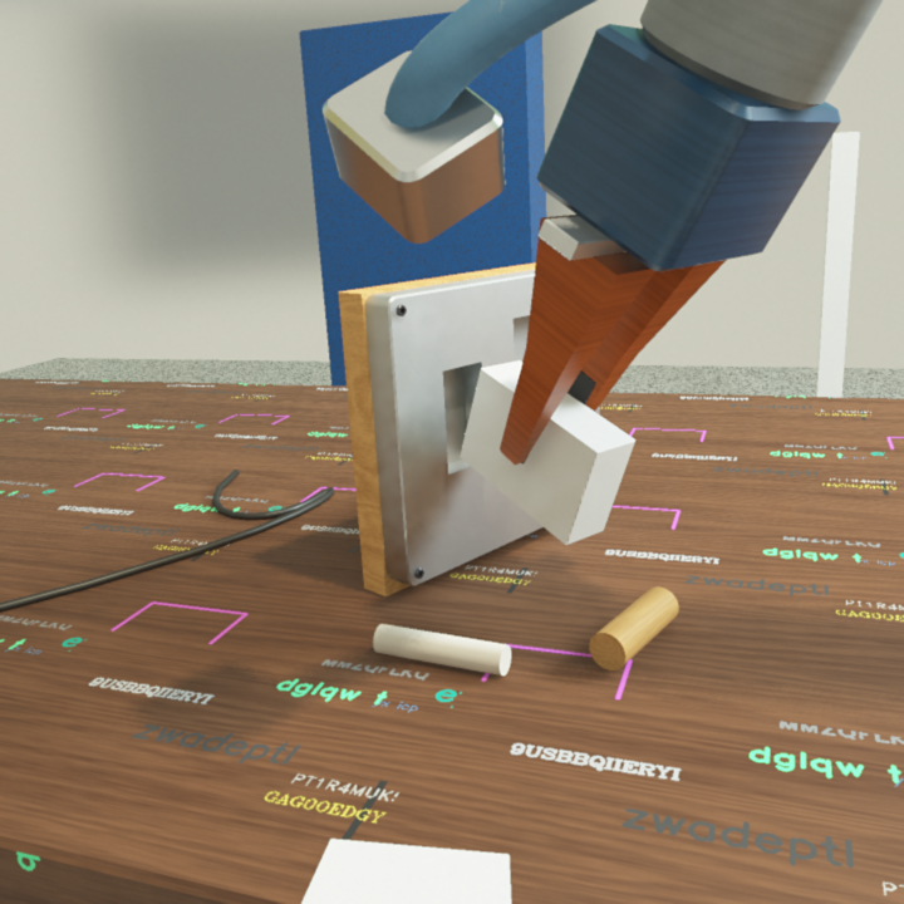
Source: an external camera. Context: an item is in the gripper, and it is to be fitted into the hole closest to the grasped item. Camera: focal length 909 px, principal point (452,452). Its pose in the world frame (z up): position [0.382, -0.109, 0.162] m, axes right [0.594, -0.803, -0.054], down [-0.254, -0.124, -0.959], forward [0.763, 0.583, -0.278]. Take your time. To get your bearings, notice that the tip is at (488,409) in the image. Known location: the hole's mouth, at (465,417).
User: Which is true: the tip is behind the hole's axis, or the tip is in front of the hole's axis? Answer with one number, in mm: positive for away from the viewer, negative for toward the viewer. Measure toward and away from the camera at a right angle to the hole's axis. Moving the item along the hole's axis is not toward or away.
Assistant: -1.9
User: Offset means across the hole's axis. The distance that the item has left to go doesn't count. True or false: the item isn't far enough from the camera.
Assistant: True
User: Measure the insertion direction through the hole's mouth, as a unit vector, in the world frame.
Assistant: [0.14, 0.99, 0.00]
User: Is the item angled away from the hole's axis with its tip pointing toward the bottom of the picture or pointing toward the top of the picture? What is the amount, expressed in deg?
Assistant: 22° up
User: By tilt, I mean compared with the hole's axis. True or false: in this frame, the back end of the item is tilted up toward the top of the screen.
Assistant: False
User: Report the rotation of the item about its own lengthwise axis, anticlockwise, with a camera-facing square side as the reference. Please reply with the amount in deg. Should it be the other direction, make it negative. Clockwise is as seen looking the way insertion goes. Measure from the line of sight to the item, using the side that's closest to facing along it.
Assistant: 36
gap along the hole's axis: 13.7 mm
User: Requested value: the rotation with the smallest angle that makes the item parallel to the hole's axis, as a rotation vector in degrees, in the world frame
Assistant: [-21, 3, 5]
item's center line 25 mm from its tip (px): (530,440)
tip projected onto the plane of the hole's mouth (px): (464,405)
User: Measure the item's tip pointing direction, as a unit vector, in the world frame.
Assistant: [0.22, 0.91, 0.36]
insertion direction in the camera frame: [-0.71, -0.16, 0.68]
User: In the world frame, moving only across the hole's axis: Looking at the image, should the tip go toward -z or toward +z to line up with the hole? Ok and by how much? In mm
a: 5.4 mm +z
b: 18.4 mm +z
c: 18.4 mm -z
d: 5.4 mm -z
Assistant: d
